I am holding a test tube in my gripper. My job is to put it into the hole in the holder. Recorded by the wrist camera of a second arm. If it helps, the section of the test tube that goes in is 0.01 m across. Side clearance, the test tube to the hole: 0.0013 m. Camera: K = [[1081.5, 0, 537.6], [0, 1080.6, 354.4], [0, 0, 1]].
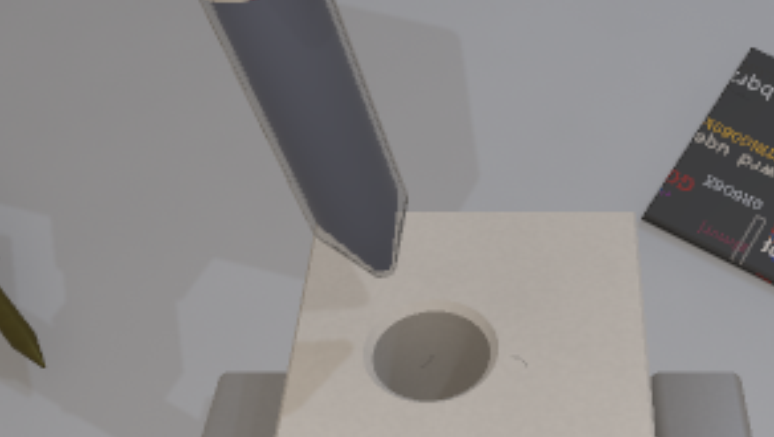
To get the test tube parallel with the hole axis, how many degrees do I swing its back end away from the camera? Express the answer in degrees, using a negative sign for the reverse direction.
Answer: 1
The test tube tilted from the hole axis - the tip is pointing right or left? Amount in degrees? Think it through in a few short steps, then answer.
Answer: Tip at (384, 269)
30 mm back along its center line: (280, 27)
If it were straight, that would be at (344, 11)
The difference has a component of 65.6 px left
At about 12.37 px/mm, that's 65.6 / 12.37 = 5.3 mm
Its back end leans asin(5.3 / 30) = 10° that way, so its tip points right
=> Right, 10°
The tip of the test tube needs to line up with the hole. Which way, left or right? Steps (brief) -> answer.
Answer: Tip at (384, 269), hole at (430, 349)
Gap along the axis ≈ 8.3 mm
Pushed straight in, it lands at (392, 322)
Its miss has a component of 34.6 px left
Scale that way ≈ 9.31 px/mm
Offset = 34.6 / 9.31 = 3.7 mm
=> Right
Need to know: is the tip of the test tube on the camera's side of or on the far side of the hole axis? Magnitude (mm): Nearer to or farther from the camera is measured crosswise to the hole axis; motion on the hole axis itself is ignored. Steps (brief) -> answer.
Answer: Tip at (384, 269), hole at (430, 349)
Gap along the axis ≈ 8.3 mm
Pushed straight in, it lands at (392, 322)
Its miss has a component of 31.0 px away from the camera
Scale that way ≈ 6.91 px/mm
Offset = 31.0 / 6.91 = 4.5 mm
=> Far side, 4.5 mm
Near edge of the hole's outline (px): (437, 394)
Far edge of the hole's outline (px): (424, 306)
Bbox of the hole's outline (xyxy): [371, 306, 489, 395]
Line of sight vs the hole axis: 41°
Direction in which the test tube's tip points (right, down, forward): [0.17, 0.60, 0.78]
